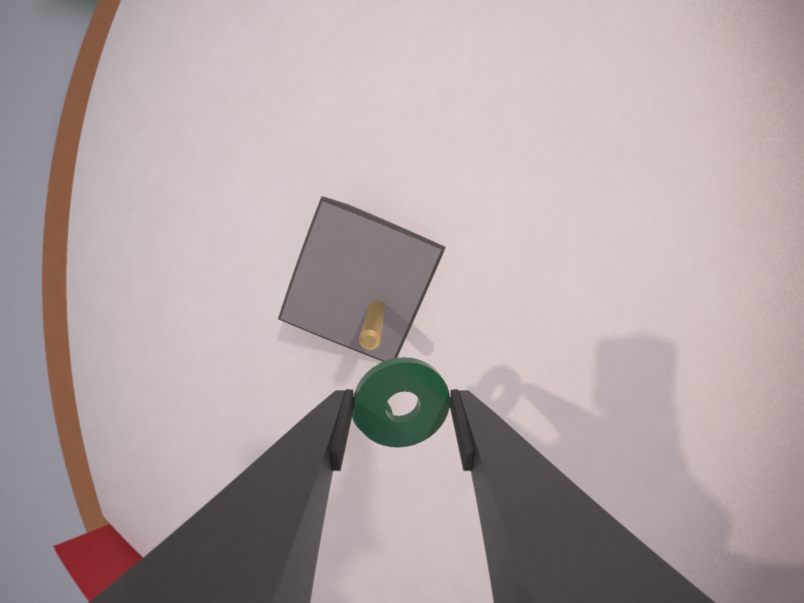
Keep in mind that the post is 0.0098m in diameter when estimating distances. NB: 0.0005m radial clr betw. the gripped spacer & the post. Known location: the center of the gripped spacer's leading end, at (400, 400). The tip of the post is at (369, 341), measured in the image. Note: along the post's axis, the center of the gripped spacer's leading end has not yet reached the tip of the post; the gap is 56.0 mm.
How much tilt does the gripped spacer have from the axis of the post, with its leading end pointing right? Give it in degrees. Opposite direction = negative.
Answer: -10.3

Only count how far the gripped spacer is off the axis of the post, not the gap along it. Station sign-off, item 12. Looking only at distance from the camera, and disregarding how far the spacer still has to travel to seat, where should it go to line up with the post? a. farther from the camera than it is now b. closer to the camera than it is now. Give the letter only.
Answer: a

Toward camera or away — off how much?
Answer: 2 mm toward the camera.

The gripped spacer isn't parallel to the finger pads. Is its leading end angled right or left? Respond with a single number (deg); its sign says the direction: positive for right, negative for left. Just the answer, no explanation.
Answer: -10.6
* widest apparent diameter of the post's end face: 13 px
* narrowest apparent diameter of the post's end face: 12 px
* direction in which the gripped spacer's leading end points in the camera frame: [-0.18, -0.23, 0.96]
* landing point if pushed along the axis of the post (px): (400, 340)
